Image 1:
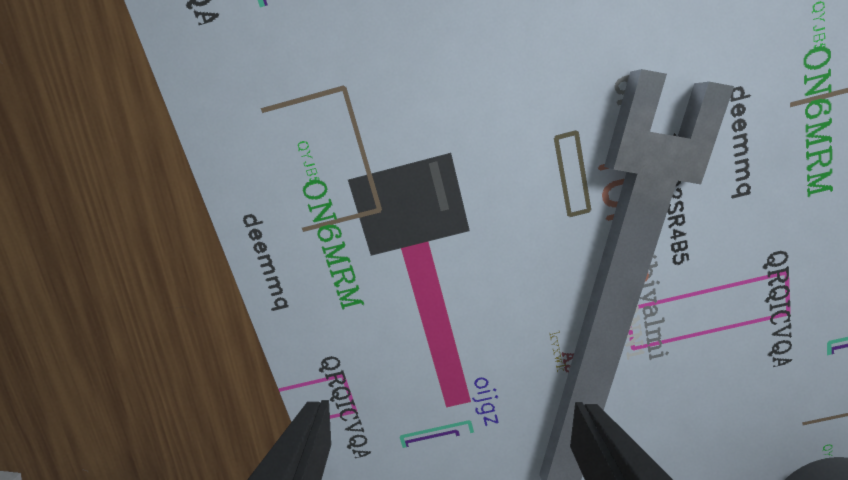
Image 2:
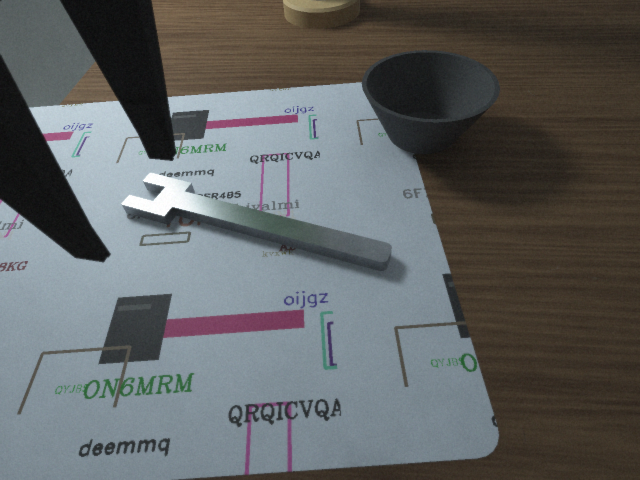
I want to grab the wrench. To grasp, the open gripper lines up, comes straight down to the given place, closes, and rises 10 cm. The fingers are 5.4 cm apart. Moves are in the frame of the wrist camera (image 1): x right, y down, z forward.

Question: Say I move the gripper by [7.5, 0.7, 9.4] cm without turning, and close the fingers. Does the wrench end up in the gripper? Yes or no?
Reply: Yes

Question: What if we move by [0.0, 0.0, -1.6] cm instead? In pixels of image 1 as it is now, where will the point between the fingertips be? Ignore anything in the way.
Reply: [456, 458]

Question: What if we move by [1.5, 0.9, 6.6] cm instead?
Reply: [481, 375]
